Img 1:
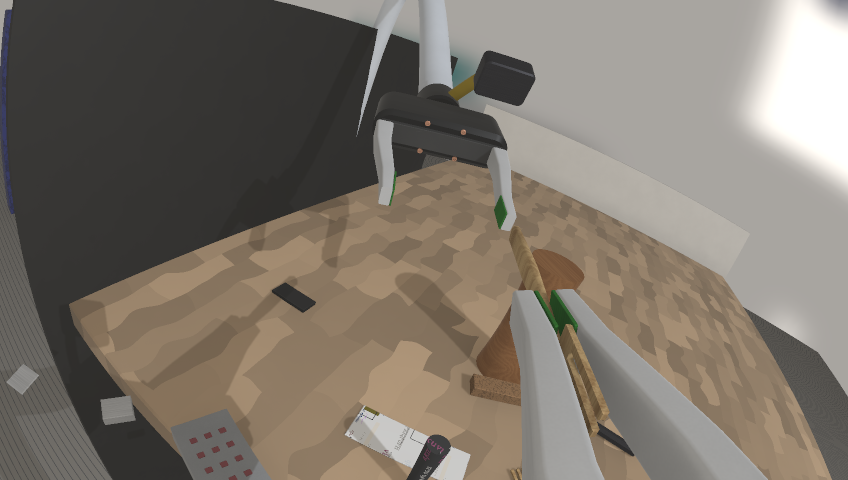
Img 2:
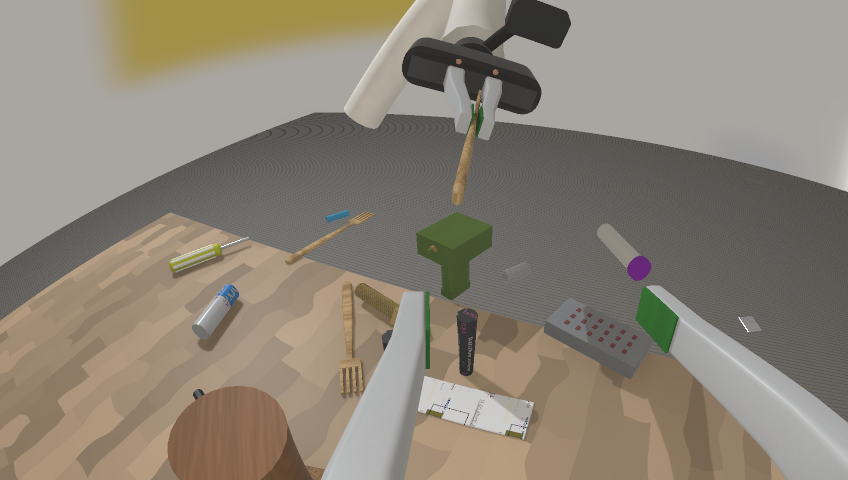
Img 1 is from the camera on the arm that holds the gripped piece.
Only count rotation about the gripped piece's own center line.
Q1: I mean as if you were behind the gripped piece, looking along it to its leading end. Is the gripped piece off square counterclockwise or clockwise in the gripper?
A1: Clockwise

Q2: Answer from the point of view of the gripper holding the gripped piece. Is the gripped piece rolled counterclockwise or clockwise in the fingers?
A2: Clockwise

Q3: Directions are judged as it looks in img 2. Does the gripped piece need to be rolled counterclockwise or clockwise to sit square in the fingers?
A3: Clockwise
